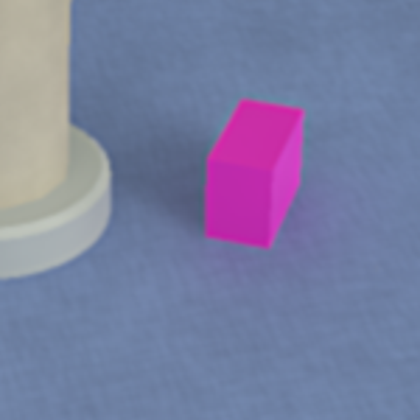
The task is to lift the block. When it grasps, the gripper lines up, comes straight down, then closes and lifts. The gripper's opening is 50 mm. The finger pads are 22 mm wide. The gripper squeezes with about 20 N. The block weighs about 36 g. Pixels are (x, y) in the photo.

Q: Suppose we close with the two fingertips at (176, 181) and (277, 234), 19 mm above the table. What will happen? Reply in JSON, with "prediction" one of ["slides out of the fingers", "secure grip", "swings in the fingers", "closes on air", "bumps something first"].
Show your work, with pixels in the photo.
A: Way in: clear.
The fingers overlap it by 16 mm from their tips.
They meet a corner or a slope.
That's too steep for friction to hold.
Answer: {"prediction": "slides out of the fingers"}
